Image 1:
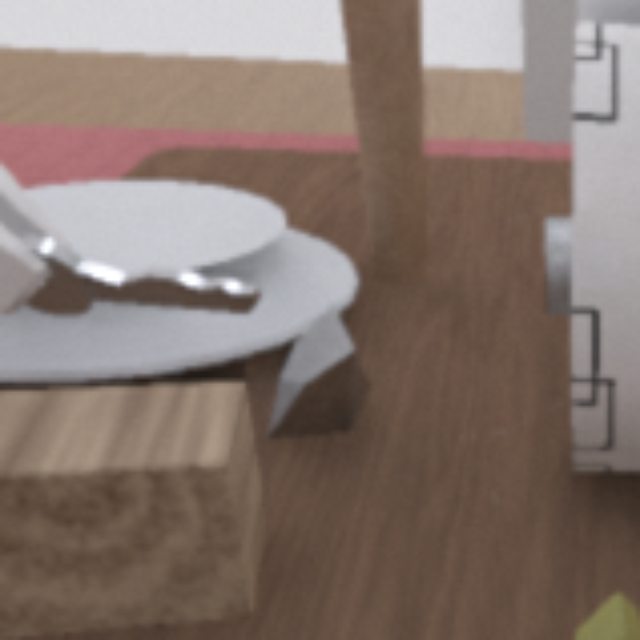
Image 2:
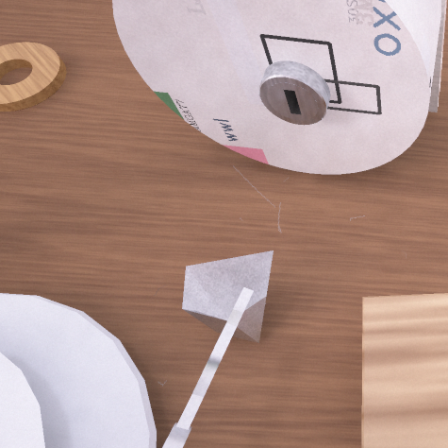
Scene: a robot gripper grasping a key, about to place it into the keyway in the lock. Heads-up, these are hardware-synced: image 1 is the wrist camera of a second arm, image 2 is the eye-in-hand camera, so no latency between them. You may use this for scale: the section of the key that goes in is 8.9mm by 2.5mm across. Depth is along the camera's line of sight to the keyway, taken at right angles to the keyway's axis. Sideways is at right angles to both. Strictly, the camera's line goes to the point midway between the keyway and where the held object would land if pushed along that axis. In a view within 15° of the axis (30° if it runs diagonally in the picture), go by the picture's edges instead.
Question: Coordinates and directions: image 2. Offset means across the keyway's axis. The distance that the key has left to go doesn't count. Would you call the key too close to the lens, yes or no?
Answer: No

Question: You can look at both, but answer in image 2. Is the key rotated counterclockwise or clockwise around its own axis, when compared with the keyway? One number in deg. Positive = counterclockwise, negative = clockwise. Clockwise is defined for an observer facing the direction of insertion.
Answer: -24.2

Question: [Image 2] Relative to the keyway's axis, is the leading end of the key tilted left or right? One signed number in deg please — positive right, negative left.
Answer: 7.9

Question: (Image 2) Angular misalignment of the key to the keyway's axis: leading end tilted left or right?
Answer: right

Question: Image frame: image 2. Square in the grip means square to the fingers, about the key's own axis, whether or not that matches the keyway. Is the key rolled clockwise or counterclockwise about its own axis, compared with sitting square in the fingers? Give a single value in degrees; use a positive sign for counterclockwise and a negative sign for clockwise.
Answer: -24.3

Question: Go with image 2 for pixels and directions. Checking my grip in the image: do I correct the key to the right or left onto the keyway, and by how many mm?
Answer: Left, 3.5 mm
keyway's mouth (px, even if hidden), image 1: (546, 266)
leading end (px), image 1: (257, 295)
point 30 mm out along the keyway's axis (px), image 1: (395, 261)
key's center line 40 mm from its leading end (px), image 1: (59, 278)
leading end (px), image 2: (248, 290)
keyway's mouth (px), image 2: (292, 102)
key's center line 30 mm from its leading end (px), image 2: (191, 408)
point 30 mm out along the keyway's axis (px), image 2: (266, 184)
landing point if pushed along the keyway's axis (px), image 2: (299, 121)
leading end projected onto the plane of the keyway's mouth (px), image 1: (547, 304)

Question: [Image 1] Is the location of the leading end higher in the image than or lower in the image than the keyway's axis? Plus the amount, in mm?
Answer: lower, 7.7 mm
